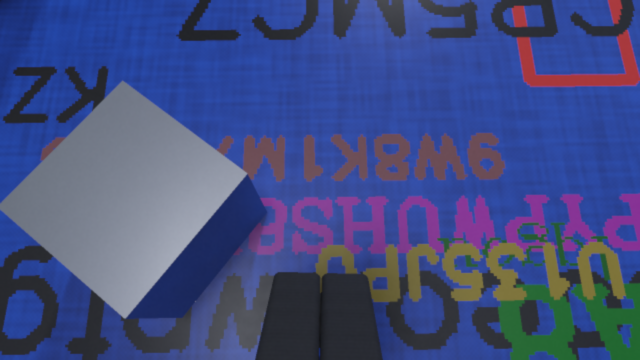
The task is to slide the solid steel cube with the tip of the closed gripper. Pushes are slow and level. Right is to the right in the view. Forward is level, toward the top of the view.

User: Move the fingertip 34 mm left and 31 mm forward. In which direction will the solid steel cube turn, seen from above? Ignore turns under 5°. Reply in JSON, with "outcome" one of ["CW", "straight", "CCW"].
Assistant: {"outcome": "CCW"}
